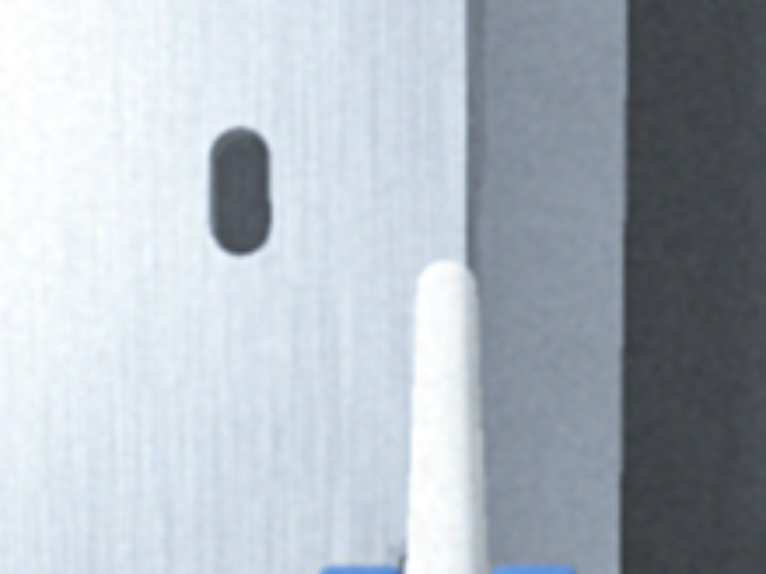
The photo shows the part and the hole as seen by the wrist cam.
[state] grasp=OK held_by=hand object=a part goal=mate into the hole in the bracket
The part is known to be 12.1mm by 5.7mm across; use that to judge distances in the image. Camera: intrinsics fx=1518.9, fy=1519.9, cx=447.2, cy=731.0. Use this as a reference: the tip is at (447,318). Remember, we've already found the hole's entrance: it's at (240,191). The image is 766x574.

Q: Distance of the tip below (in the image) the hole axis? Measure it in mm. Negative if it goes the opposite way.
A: 13.5

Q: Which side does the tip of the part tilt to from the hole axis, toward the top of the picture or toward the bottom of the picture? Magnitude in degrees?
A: 31° up

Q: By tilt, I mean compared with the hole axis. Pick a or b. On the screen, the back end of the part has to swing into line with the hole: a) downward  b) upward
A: b

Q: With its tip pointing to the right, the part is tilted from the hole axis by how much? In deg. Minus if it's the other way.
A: -4

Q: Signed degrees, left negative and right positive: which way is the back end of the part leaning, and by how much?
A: +4°
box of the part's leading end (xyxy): [424, 265, 471, 369]
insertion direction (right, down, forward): [0.07, -0.11, 0.99]
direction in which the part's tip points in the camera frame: [0.00, -0.61, 0.80]
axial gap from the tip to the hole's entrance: 3.0 mm
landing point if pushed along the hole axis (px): (449,323)
